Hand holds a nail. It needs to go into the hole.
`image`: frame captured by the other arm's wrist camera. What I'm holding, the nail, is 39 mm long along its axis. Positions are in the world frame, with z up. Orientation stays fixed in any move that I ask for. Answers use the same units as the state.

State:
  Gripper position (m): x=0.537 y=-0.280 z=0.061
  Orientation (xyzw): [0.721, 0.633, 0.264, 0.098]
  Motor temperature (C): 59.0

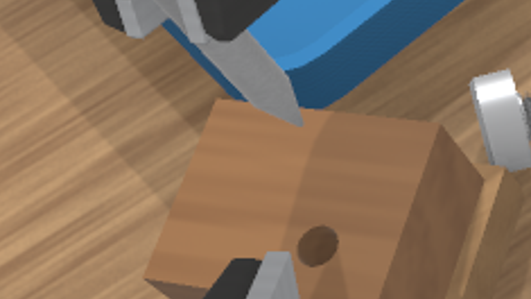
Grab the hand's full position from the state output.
x=0.537 y=-0.280 z=0.061
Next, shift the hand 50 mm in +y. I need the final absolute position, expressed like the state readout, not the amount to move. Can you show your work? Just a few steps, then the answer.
Now at x=0.537 y=-0.280 z=0.061
Move by x=0.000 y=0.050 z=0.000
x: 0.537 + 0.000 = 0.537
y: -0.280 + 0.050 = -0.230
z: 0.061 + 0.000 = 0.061
Answer: x=0.537 y=-0.230 z=0.061
